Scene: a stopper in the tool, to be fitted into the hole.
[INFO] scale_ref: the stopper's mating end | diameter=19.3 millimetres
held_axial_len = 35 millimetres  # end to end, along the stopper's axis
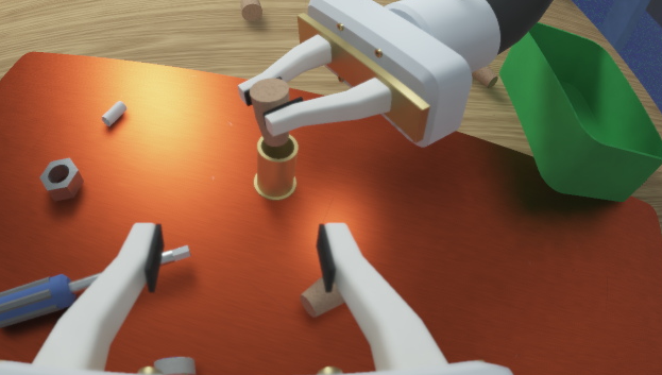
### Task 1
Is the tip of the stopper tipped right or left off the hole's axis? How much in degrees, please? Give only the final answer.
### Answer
Right, 8.4°
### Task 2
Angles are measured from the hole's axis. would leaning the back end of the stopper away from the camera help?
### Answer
no
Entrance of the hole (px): (277, 146)
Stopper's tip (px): (276, 137)
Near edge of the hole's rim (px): (276, 159)
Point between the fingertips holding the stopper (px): (254, 109)
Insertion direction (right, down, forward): [0.03, 0.52, 0.86]
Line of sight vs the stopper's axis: 45.9°
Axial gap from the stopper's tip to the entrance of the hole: 8.1 mm
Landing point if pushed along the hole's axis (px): (275, 146)
